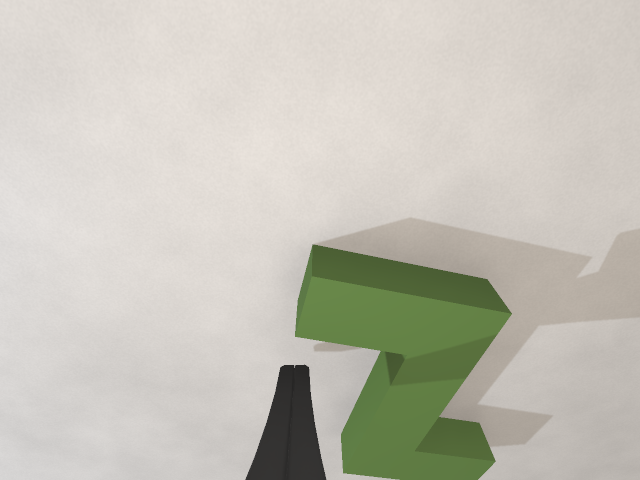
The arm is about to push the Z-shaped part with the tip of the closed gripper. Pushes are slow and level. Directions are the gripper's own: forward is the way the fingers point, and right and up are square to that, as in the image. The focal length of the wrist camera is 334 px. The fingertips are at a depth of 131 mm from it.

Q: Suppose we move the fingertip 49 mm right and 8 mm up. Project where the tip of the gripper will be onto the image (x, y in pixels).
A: (423, 353)

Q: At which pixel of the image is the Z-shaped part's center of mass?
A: (406, 388)

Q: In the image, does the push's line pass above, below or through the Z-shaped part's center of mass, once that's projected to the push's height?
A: Above it

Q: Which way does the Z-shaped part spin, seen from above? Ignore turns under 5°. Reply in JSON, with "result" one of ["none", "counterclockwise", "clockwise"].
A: {"result": "clockwise"}

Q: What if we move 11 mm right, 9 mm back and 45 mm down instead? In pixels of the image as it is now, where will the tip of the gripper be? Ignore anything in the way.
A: (324, 453)

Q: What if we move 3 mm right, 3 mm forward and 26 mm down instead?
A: (304, 400)

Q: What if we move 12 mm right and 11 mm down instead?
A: (324, 385)
